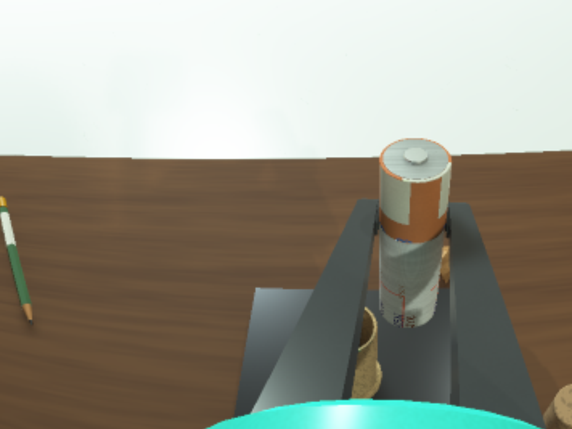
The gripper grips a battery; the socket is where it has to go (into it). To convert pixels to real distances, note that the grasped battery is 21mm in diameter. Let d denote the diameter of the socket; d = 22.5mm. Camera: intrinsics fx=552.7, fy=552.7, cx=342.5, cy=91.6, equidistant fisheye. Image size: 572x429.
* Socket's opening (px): [345, 326]
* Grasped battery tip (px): [407, 305]
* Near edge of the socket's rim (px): [344, 351]
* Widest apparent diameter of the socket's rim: 57 px
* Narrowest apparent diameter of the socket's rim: 47 px
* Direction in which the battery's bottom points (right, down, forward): [0.04, 0.86, 0.51]
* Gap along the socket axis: 15 mm
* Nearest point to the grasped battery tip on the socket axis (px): [343, 306]
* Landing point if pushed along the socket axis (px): [405, 325]
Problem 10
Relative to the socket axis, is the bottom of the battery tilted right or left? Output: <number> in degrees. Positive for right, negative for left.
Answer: 0
